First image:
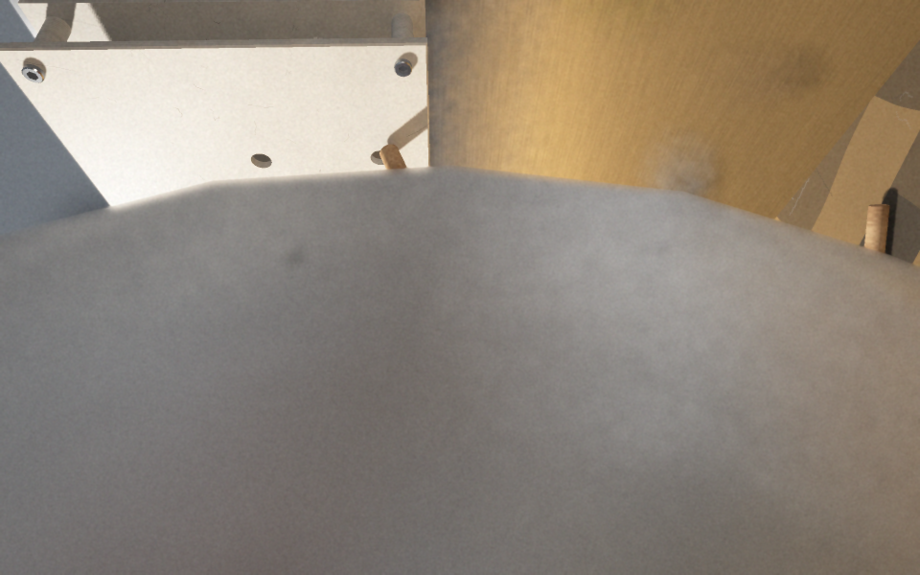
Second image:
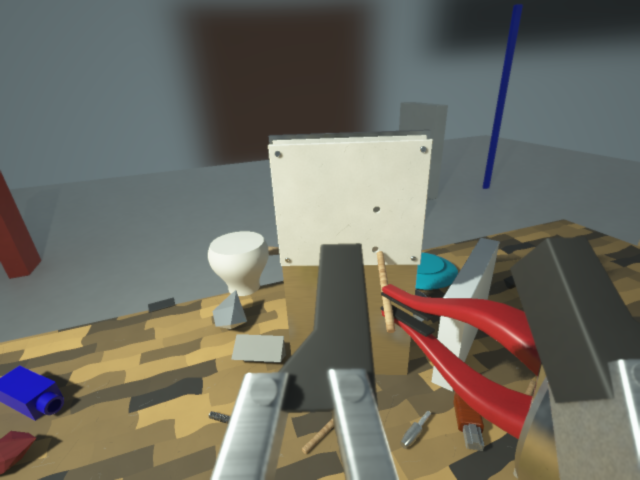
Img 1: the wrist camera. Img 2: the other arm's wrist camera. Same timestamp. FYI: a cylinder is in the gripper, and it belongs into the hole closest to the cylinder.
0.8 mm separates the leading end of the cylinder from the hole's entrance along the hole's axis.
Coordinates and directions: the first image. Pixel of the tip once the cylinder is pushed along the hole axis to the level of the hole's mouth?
(388, 148)
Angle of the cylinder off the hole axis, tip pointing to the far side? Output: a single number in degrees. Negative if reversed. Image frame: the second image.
-18
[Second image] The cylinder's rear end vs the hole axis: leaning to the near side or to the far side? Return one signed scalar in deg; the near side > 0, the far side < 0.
-18
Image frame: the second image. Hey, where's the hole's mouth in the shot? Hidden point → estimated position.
(375, 249)
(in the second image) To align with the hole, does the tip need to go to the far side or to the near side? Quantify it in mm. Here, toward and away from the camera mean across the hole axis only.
3 mm to the near side
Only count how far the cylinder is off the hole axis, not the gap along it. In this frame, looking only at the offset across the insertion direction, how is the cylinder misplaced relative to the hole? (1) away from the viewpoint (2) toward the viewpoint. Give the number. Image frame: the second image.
1
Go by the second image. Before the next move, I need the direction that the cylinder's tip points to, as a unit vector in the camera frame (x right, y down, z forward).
[0.02, -0.69, 0.72]
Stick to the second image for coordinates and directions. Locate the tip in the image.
(379, 252)
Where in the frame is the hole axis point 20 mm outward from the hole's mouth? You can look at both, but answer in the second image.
(378, 263)
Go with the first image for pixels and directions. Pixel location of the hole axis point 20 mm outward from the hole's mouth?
(379, 217)
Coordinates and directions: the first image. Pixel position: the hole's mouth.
(380, 157)
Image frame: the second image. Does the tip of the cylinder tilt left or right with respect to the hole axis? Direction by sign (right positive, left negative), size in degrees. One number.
4
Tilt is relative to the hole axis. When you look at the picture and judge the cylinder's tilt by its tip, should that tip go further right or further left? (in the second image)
The tip should go further left.
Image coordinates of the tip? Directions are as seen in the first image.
(388, 150)
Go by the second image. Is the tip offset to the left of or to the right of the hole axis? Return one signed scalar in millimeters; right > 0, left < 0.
3
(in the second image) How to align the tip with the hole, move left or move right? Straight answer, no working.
left
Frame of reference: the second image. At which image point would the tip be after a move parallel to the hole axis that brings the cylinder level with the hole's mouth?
(379, 252)
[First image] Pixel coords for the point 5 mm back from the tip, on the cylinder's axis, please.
(394, 163)
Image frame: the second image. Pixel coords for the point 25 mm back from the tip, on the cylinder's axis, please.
(383, 280)
